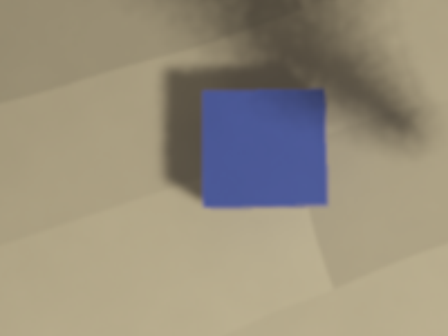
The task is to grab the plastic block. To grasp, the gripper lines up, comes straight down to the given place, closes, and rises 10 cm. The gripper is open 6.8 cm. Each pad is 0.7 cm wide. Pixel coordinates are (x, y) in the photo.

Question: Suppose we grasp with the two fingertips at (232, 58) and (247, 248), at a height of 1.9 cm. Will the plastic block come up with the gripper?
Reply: Yes
